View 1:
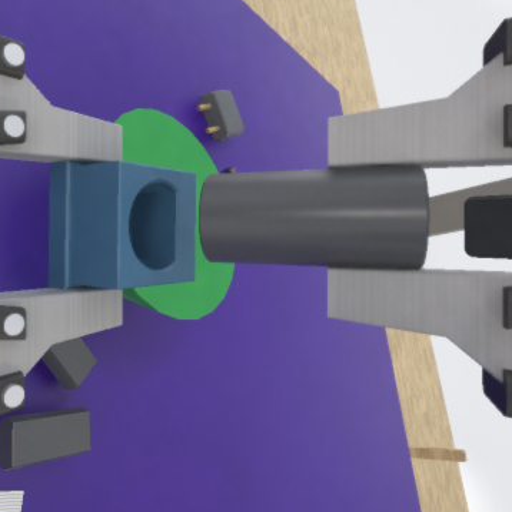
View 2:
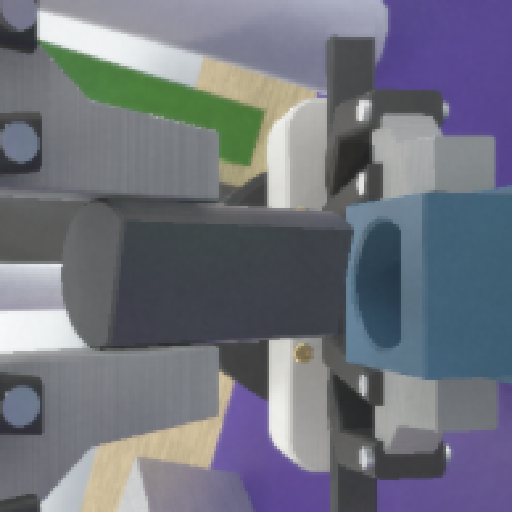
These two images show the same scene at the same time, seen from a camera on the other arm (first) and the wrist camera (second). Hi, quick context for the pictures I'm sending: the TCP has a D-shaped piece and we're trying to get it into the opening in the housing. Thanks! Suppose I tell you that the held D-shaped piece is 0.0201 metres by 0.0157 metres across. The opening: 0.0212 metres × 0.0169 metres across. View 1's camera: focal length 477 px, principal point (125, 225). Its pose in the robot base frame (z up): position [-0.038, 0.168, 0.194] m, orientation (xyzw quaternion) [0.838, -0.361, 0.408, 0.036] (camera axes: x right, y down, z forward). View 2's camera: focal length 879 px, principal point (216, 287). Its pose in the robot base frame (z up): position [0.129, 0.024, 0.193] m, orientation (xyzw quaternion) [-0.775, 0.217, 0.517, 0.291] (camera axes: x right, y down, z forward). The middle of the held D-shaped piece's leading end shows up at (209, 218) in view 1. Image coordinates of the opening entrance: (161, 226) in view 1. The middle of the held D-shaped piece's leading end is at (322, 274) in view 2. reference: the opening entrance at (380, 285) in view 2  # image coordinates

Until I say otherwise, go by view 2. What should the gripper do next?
Swing the D-shaped piece's back end 20° farther from the camera, pivoting on its tip. Twist it 13° counterclockwise, as seen from its back end. Move the D-shaped piece 1.9 mm down in the image and 3.1 mm farther from the camera. Then push it straight in.
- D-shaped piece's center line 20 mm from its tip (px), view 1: (303, 218)
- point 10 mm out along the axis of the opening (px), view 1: (195, 226)
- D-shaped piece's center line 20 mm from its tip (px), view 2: (222, 274)
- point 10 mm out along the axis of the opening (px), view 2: (325, 285)
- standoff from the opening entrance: 11.8 mm
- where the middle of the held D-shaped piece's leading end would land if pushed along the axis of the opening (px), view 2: (389, 273)
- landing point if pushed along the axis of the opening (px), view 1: (169, 218)
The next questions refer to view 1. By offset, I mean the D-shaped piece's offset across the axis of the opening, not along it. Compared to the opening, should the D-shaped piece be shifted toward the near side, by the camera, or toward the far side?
Toward the near side, 3.2 mm.
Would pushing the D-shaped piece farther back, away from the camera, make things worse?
Yes
